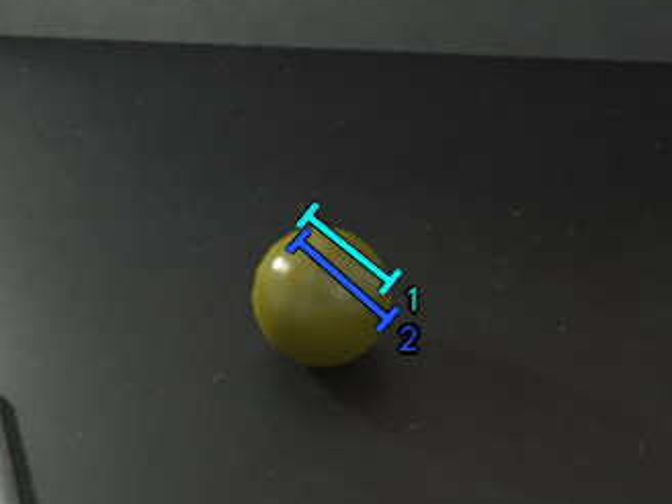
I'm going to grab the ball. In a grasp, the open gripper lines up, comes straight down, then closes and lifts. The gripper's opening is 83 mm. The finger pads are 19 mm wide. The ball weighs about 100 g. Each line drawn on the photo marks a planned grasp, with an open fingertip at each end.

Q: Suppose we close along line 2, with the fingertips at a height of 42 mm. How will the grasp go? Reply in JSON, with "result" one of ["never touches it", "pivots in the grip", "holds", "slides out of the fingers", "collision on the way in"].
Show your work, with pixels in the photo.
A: Open fingertips: [298, 240] and [387, 319]
Way in: clear.
The fingers overlap it by 27 mm from their tips.
Width at the pads: 66 mm
Once gripped, the pads press on it about 10° from head-on.
Weight: about 100 g
Center of mass: [321, 295], 11 mm horizontally from the middle of where it's gripped
The pads can hold that.
Answer: {"result": "holds"}
